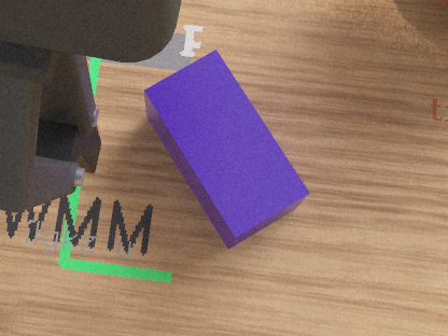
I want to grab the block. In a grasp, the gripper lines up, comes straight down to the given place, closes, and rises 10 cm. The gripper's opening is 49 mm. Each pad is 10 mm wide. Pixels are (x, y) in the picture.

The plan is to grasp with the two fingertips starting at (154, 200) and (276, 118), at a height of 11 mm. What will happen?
It's held firmly, and lifts cleanly.
